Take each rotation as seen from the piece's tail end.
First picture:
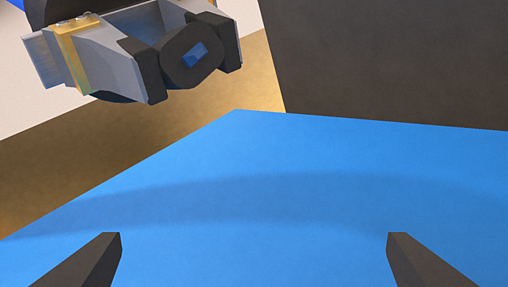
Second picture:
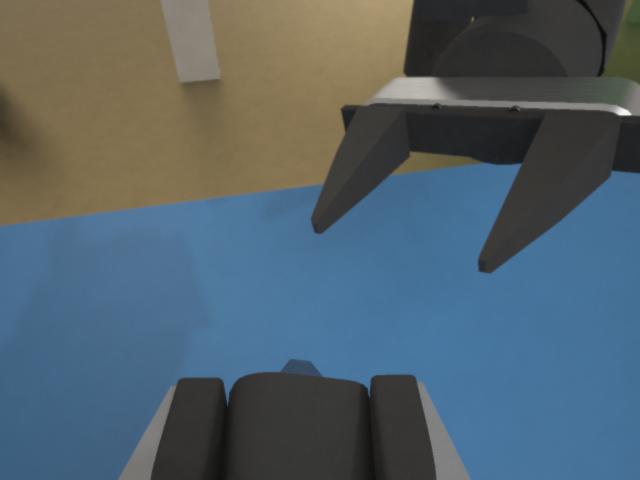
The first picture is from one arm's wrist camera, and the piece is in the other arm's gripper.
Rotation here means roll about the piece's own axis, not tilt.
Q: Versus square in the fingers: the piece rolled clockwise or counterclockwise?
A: Clockwise
